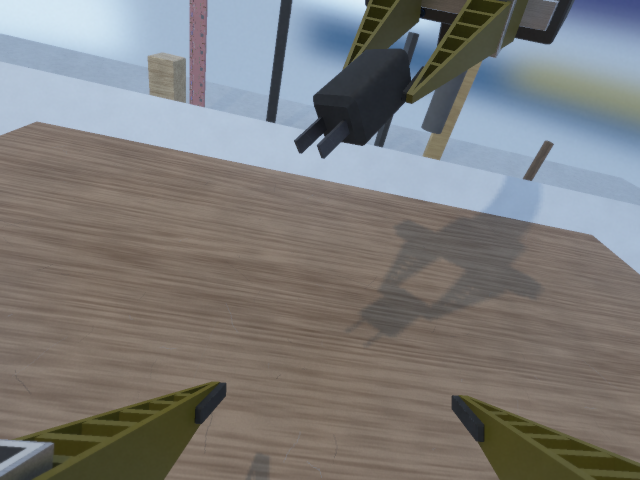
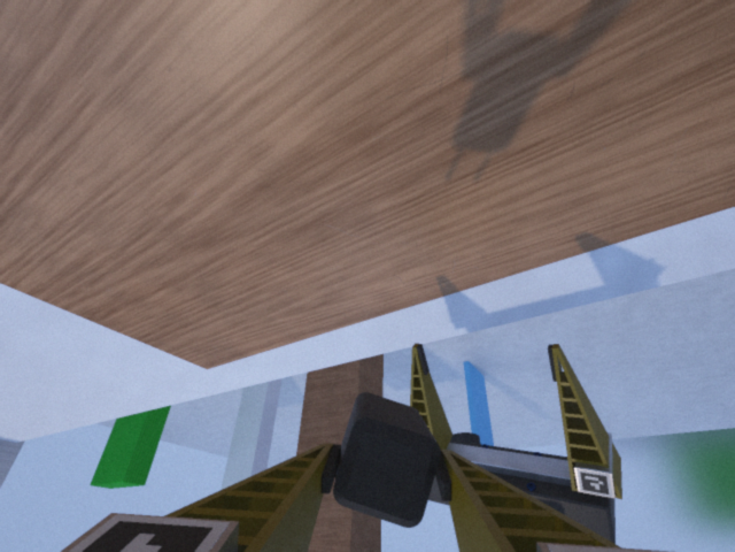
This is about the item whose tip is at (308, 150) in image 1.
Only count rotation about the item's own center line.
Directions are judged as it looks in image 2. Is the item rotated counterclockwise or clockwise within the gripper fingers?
clockwise
